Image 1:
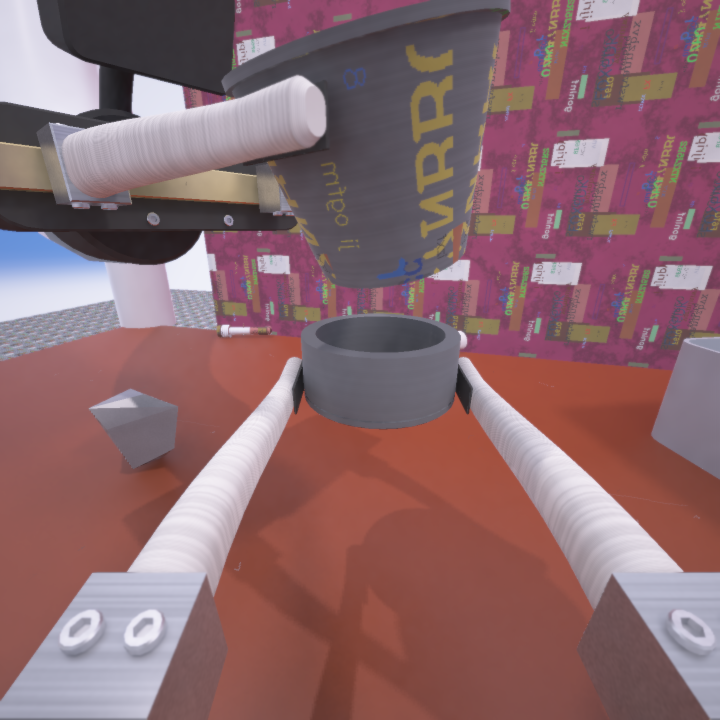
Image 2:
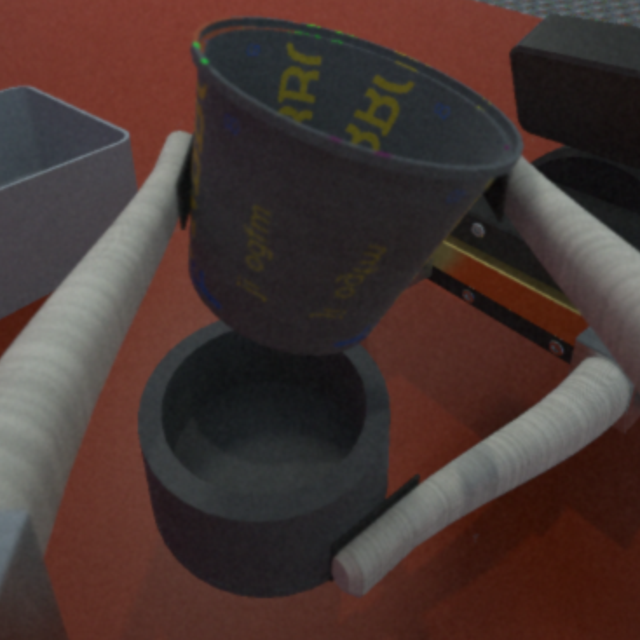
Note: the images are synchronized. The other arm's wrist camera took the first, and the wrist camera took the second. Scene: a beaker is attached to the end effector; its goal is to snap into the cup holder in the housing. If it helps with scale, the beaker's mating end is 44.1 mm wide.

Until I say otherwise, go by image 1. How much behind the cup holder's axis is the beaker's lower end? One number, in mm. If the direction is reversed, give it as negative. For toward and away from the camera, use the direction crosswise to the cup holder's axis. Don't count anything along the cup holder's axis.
-9
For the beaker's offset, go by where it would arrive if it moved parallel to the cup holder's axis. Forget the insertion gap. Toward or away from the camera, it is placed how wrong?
Too much toward the camera
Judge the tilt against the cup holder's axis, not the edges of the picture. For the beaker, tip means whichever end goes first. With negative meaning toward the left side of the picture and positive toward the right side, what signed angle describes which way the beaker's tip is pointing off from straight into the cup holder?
+11°
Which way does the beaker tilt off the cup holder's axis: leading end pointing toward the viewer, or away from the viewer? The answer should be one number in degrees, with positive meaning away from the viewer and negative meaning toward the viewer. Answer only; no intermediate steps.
15
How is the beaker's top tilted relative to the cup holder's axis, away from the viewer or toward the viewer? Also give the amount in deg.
Toward, 15 degrees
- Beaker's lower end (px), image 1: [392, 256]
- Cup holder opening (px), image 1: [380, 331]
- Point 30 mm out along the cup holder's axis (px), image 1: [381, 245]
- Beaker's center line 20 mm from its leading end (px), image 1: [381, 188]
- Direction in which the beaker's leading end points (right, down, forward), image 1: [0.21, 0.80, 0.56]
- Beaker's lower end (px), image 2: [284, 277]
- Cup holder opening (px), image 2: [263, 396]
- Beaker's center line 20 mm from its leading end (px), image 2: [310, 205]
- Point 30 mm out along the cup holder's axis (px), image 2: [256, 291]
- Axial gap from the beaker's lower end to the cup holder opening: 27 mm
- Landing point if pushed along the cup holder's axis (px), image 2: [288, 368]
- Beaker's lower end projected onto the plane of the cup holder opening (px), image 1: [389, 339]
